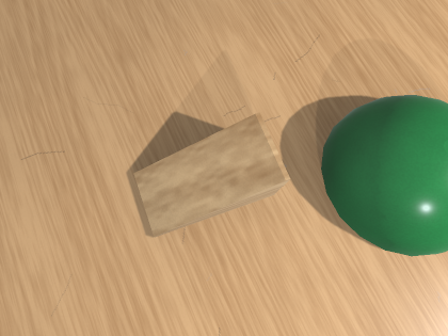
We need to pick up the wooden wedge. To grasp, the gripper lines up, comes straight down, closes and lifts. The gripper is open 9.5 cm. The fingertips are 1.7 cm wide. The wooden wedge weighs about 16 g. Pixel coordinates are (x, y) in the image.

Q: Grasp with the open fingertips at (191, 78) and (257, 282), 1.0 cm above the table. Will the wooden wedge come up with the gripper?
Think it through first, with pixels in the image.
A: Way in: clear.
The fingers overlap it by 1.4 cm from their tips.
Width at the pads: 3.0 cm
Once gripped, the pads press on it head-on.
Weight: about 16 g
Center of mass: (221, 173), 0.1 cm horizontally from the middle of where it's gripped
The pads can hold that.
Answer: Yes.
